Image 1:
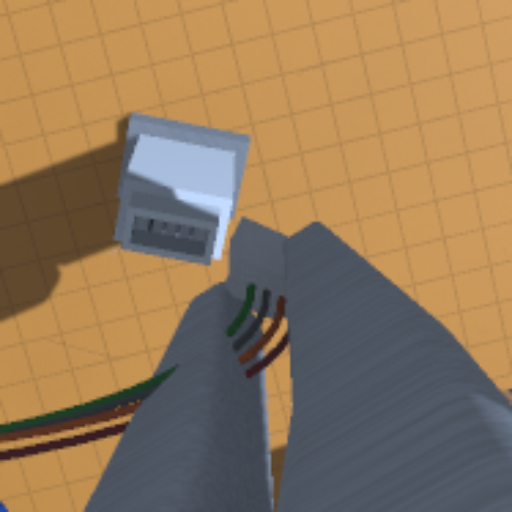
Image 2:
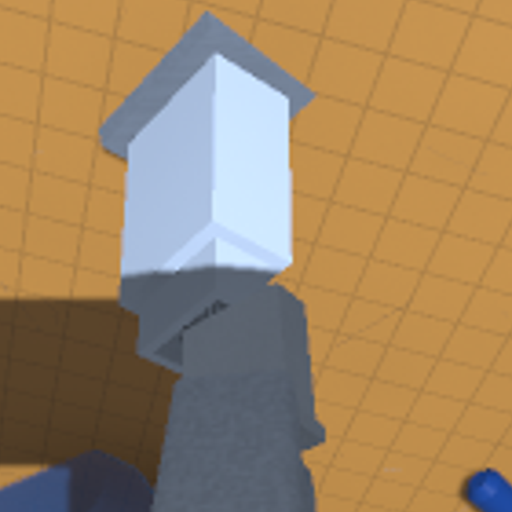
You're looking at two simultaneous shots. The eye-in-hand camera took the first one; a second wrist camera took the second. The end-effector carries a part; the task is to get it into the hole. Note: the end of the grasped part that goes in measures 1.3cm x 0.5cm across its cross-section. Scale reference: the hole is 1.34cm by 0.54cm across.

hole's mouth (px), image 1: (169, 236)
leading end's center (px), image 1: (271, 243)
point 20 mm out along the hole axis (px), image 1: (160, 284)
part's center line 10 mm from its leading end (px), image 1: (272, 271)
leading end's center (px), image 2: (242, 315)
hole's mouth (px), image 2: (202, 335)
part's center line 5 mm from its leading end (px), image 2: (245, 353)
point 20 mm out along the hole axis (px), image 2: (198, 473)
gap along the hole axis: 10.7 mm
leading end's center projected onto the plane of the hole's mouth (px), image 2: (242, 240)
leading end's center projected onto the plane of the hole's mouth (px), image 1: (269, 219)
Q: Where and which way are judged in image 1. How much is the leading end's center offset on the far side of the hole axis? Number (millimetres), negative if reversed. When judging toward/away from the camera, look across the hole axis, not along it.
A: -4.5
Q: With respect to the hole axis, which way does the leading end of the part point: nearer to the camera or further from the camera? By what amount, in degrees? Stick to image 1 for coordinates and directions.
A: 3.6° nearer
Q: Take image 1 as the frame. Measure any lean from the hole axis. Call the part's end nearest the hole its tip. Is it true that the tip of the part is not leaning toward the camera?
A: No
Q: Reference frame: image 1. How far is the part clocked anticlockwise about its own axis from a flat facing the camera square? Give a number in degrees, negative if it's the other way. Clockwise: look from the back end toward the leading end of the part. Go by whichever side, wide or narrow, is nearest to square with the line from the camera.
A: -29.3
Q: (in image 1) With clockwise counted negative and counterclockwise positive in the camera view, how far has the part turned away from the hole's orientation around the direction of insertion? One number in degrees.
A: -14.5°
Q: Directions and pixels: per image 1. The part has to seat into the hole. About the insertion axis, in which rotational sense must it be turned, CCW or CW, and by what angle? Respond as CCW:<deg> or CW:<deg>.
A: CCW:14.5
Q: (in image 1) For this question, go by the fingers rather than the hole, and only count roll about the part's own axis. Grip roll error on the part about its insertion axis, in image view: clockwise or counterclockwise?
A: counterclockwise
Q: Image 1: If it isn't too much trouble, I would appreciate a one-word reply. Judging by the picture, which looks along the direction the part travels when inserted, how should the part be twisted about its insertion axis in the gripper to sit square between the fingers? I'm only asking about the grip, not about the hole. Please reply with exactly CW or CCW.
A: CW
